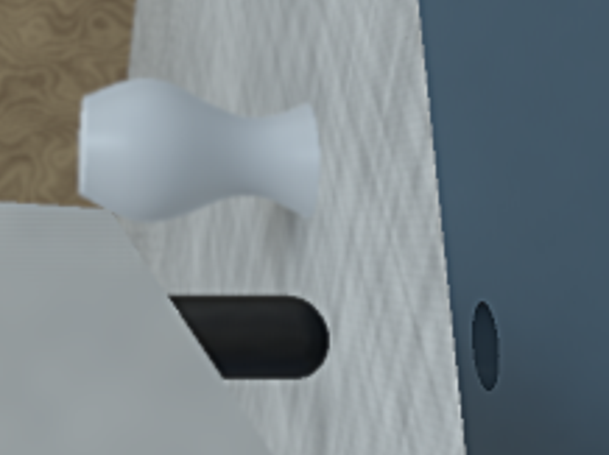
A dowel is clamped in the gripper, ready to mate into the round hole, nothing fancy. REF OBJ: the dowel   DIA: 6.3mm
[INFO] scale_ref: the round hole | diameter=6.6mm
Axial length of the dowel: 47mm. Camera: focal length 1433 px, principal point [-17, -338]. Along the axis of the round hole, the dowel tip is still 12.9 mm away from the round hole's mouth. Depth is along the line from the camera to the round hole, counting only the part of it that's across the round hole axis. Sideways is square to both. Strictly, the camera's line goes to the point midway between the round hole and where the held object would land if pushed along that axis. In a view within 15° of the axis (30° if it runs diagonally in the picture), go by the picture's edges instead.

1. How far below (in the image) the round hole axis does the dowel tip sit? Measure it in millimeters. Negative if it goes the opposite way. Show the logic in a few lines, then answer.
Leading end at [328, 337], round hole at [485, 345]
Gap along the axis ≈ 12.9 mm
Pushed straight in, it lands at [488, 348]
Its miss has a component of 2.0 px toward the bottom of the picture
Scale that way ≈ 13.61 px/mm
Offset = 2.0 / 13.61 = 0.1 mm
=> 0.1
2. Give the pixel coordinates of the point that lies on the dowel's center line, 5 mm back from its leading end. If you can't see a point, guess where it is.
[266, 337]
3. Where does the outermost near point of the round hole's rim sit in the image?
[498, 346]
